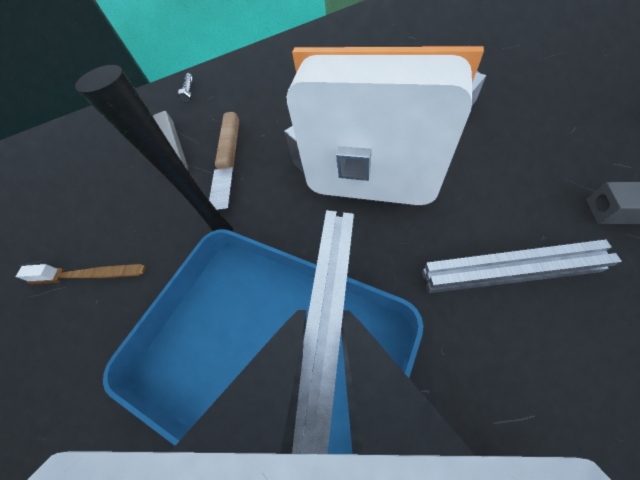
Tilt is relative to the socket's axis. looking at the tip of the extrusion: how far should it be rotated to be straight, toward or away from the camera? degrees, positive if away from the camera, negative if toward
-3°
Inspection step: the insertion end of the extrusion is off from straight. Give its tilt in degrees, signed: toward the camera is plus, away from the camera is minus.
-3°
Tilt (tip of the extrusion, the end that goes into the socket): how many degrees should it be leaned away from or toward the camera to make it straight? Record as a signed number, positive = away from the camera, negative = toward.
-3°
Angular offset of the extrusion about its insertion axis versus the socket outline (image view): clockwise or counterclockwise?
clockwise
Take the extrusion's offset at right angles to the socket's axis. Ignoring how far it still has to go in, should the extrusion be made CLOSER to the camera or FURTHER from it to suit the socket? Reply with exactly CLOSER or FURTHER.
CLOSER
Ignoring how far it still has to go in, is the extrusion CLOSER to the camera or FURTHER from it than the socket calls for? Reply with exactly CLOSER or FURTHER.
FURTHER
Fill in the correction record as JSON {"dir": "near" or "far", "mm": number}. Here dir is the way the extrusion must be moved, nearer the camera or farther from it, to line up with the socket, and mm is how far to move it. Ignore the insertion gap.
{"dir": "near", "mm": 2.9}
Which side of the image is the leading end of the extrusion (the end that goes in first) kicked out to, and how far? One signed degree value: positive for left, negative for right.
5°
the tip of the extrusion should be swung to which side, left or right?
right
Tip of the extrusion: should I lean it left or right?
Right.
